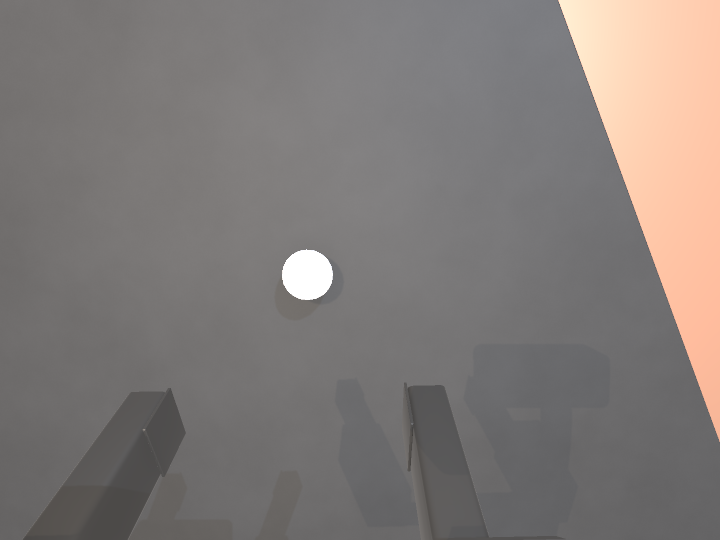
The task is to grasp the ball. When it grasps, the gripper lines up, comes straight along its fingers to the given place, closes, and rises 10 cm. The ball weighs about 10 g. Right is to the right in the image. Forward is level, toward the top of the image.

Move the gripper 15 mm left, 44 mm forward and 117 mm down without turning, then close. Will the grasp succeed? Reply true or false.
false

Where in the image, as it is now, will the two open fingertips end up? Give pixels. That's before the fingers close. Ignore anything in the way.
(244, 242) and (355, 240)

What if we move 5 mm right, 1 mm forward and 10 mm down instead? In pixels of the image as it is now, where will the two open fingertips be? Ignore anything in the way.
(208, 392) and (413, 388)

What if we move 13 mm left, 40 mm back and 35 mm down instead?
(195, 462) and (359, 458)

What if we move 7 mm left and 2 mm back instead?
(156, 418) and (380, 413)

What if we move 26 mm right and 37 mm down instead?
(289, 363) and (456, 360)
